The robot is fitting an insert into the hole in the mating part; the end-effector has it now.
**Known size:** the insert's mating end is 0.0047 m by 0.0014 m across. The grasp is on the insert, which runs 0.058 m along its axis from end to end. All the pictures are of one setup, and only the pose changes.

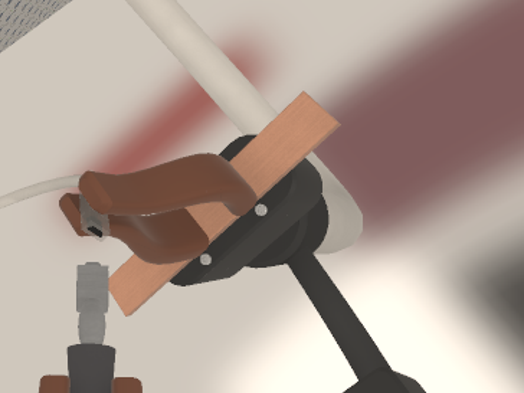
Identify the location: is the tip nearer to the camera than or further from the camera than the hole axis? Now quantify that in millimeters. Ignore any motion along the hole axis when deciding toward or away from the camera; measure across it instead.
0 mm
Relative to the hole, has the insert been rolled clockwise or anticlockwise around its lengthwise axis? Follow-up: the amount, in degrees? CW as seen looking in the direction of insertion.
38° anticlockwise

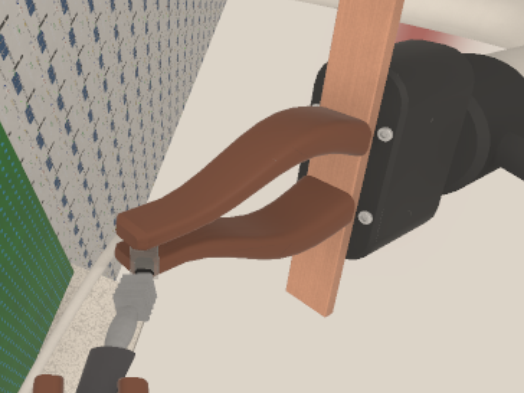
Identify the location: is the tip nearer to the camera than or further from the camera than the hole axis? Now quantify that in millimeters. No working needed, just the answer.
0 mm
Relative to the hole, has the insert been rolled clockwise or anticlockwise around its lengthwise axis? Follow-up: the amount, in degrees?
15° anticlockwise
